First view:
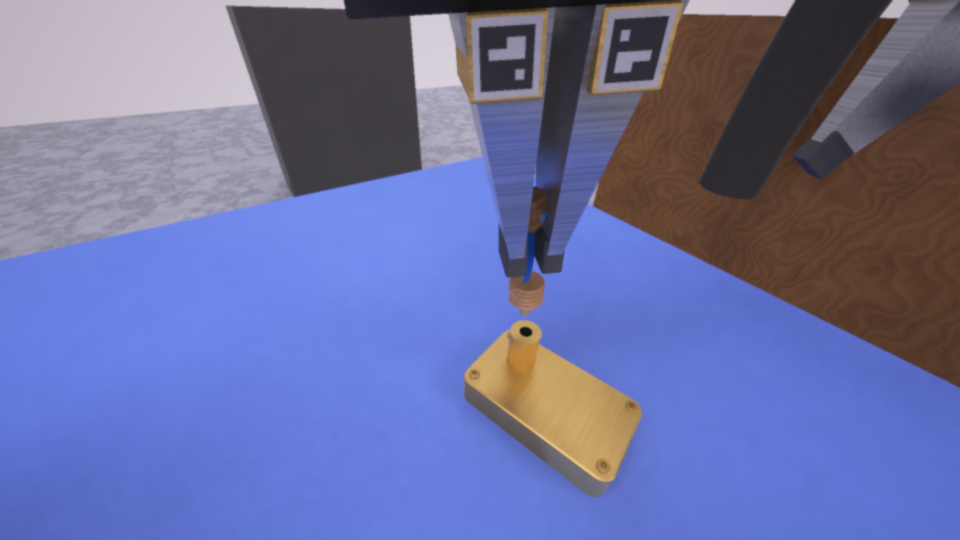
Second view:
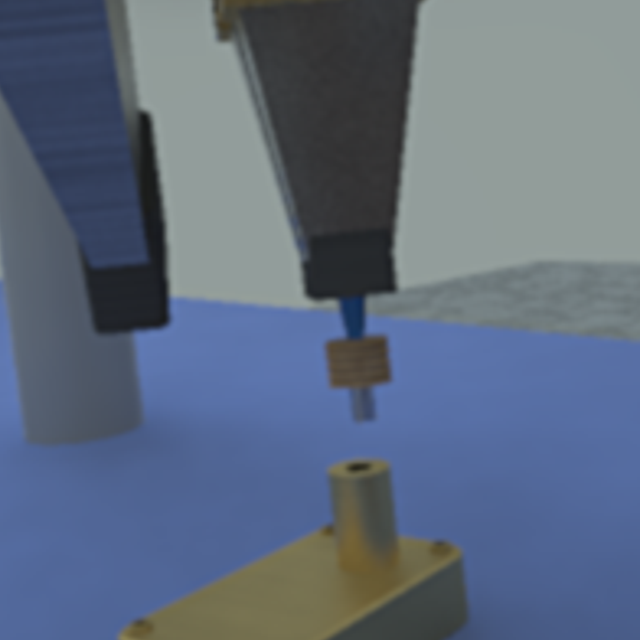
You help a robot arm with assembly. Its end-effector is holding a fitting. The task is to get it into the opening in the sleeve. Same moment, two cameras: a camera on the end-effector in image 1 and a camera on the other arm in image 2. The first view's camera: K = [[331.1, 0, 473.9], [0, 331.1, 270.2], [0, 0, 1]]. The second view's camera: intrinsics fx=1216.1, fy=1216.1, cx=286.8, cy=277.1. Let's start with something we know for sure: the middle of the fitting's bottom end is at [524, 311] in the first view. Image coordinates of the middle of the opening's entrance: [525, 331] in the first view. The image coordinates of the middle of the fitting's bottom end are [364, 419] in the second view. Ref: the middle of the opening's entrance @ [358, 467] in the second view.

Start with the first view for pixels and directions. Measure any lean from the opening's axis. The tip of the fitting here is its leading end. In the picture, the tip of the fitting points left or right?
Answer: right

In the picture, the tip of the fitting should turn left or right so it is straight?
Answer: left

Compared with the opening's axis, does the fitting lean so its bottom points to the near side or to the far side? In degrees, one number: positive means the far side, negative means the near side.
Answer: 1

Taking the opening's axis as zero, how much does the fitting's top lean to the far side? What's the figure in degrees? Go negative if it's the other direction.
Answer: -1

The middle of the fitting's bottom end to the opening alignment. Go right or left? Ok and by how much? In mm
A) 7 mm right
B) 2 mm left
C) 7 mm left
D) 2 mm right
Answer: D

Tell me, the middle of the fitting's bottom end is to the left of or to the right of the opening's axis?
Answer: left

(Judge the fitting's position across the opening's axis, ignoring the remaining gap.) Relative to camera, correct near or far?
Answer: Near

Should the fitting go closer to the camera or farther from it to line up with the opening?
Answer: Closer
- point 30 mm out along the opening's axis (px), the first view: [534, 284]
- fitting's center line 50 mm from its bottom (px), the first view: [531, 217]
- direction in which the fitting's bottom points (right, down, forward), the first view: [0.05, 0.79, 0.61]
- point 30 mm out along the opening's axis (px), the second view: [345, 342]
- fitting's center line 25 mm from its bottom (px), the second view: [353, 314]
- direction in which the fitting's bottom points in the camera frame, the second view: [0.11, 0.99, 0.04]
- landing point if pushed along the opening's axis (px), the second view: [369, 464]
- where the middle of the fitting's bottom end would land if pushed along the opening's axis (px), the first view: [522, 327]
